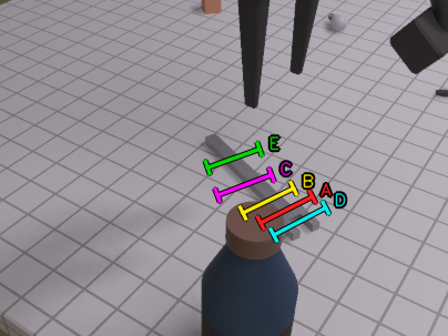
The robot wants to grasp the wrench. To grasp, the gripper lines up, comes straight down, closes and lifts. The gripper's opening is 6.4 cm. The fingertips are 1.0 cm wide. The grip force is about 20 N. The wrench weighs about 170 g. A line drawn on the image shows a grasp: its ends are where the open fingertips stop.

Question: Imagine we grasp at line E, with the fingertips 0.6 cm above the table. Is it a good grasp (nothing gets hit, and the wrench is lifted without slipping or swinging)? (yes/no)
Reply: yes
